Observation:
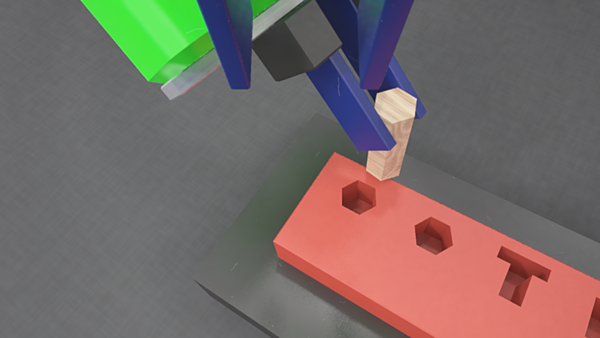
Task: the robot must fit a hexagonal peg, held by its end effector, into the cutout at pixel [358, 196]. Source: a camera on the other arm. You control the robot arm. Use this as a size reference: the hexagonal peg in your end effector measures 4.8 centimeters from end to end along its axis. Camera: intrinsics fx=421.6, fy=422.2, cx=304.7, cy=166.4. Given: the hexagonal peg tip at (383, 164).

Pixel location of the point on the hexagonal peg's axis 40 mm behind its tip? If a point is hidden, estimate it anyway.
(392, 117)
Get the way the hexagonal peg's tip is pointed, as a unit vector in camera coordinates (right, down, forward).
[0.06, 0.51, 0.86]
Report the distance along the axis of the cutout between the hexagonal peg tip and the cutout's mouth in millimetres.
1.9 mm
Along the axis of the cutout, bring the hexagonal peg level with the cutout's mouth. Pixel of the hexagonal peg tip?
(383, 166)
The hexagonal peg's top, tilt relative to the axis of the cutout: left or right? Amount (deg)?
left, 0.1 degrees
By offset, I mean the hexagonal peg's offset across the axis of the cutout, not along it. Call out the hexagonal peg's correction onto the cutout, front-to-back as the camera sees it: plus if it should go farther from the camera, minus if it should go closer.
-19.5 mm
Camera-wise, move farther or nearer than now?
Nearer
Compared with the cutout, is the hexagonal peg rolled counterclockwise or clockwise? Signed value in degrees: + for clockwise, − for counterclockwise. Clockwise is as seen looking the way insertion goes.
+10.6
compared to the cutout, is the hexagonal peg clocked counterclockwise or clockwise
clockwise
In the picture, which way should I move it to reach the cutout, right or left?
left
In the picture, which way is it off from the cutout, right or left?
right
